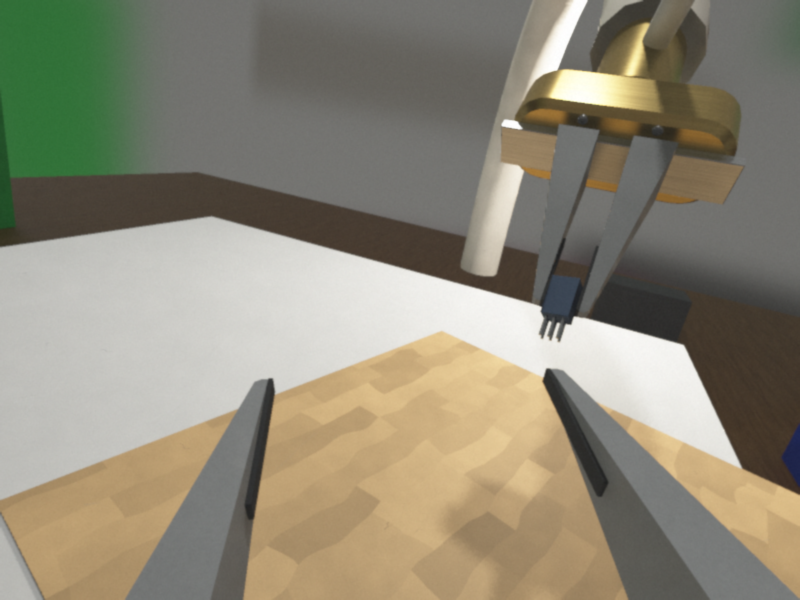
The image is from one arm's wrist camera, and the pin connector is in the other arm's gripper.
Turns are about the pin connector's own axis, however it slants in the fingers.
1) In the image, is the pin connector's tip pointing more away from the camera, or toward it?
toward
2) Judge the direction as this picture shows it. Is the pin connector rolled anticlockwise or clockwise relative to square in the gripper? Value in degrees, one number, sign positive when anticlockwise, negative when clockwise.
17
